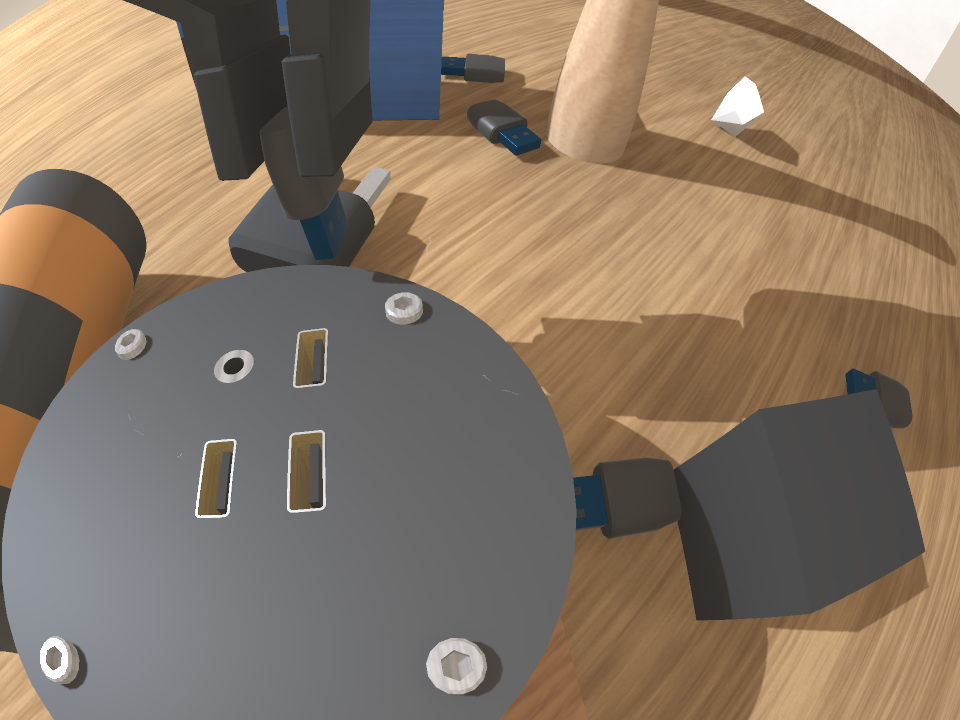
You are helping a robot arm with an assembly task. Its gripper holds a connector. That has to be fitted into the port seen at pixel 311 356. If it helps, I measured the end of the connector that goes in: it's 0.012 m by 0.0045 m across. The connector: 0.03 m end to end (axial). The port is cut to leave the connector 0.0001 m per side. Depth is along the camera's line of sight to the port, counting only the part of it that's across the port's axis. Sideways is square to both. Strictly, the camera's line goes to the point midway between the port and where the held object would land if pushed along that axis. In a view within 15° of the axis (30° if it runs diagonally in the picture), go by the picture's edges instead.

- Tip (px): [332, 243]
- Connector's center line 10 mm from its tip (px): [319, 204]
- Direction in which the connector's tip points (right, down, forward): [0.10, 0.65, 0.75]

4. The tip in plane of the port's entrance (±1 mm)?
Yes
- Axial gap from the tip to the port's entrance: 0.6 mm
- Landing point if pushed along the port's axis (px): [333, 245]
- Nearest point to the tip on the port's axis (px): [310, 354]

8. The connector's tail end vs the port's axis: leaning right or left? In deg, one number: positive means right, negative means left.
-8

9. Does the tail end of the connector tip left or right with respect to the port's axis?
Left

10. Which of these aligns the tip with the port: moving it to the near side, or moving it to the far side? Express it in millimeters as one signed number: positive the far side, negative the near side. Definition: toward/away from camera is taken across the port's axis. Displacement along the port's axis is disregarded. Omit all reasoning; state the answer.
-31.3

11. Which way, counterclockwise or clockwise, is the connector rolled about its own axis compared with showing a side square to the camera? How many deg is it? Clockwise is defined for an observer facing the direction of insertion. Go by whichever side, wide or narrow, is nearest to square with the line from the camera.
28 degrees clockwise

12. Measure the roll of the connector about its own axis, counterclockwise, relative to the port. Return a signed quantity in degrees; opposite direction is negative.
-14

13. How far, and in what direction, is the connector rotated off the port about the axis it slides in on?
14 degrees clockwise
